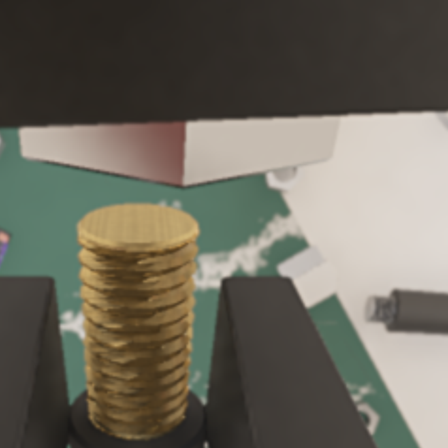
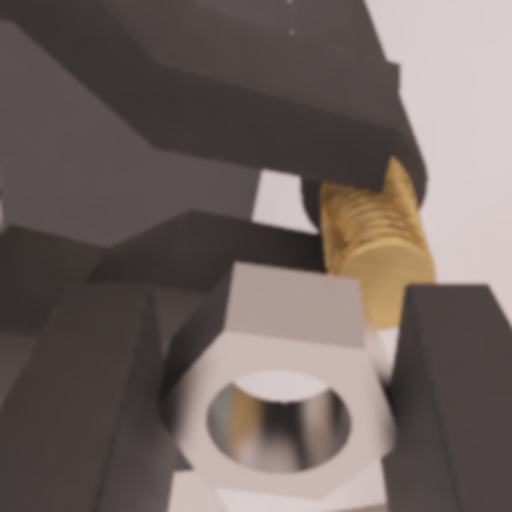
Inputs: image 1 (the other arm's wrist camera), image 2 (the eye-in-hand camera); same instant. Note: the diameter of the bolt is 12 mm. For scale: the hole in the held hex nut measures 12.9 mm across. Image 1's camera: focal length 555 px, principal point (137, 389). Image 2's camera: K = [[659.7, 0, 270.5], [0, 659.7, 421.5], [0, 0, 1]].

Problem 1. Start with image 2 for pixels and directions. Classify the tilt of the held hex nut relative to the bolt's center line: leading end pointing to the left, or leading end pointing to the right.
Right
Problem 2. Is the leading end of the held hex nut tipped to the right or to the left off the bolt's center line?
Right
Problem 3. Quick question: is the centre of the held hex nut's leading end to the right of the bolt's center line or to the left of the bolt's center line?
Left
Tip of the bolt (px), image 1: (137, 221)
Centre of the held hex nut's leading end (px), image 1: (172, 138)
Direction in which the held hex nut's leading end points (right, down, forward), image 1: [-0.01, 0.79, 0.61]
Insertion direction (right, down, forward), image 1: [0.00, 0.81, 0.58]
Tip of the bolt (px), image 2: (383, 289)
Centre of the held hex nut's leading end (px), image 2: (282, 353)
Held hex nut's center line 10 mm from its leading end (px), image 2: (278, 424)
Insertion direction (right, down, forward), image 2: [0.01, -0.71, 0.71]
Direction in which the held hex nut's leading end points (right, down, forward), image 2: [0.05, -0.71, 0.71]
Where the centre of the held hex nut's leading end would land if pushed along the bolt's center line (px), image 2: (282, 297)
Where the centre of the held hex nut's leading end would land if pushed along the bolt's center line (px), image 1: (168, 267)
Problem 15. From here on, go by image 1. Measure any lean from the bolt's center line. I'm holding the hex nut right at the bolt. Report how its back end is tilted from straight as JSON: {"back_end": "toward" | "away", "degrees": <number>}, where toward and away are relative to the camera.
{"back_end": "toward", "degrees": 2}
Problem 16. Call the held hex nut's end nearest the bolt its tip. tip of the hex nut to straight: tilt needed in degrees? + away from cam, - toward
-2°
